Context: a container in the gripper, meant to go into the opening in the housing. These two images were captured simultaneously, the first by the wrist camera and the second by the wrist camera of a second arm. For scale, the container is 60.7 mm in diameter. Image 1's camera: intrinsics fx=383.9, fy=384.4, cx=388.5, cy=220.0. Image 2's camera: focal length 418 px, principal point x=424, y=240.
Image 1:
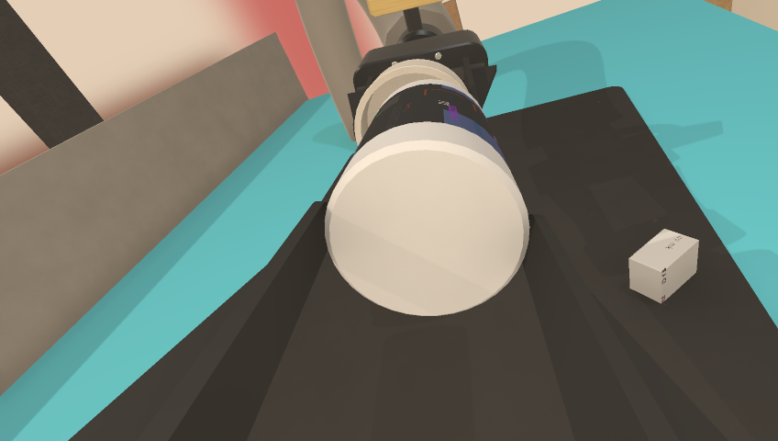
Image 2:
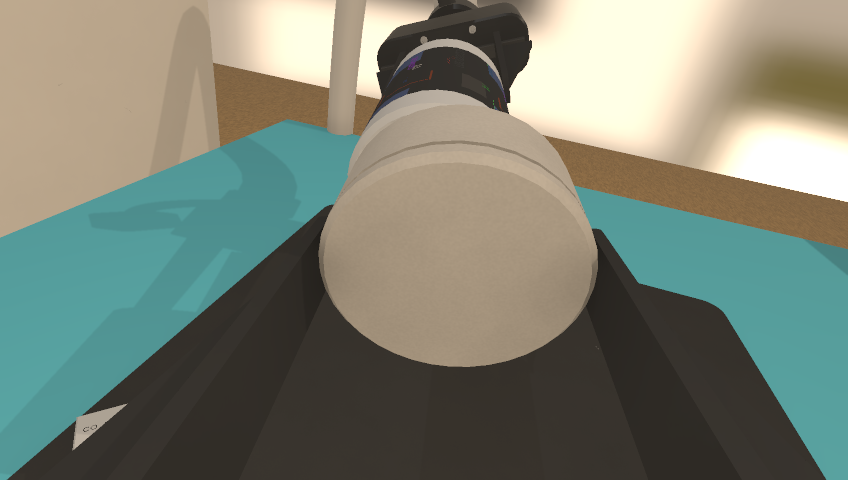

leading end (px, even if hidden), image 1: x=428, y=139
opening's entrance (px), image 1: x=414, y=131
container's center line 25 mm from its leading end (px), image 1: x=428, y=154
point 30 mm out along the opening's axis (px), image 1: x=411, y=147
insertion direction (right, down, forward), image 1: [0.11, -0.48, 0.87]
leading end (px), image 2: x=433, y=193
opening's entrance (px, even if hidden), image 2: x=456, y=215
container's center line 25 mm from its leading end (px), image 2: x=437, y=161
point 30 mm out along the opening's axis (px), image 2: x=459, y=171
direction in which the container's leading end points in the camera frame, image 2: [-0.08, 0.59, -0.81]
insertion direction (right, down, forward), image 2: [-0.09, 0.59, -0.80]
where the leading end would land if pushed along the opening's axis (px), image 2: x=430, y=217
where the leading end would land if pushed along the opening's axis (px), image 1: x=429, y=130
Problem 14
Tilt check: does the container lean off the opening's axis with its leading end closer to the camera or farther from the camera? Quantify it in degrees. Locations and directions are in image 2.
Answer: 0°
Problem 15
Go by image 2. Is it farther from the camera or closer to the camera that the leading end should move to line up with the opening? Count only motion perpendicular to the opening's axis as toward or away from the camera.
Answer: closer
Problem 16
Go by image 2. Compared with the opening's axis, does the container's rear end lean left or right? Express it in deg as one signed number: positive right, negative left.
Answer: 0
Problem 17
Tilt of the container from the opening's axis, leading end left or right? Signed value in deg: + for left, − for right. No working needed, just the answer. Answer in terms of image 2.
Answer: 0
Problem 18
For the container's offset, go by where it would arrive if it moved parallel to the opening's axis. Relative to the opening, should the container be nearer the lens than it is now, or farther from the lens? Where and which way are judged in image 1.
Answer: Farther
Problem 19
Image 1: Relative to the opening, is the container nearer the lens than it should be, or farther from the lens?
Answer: Nearer
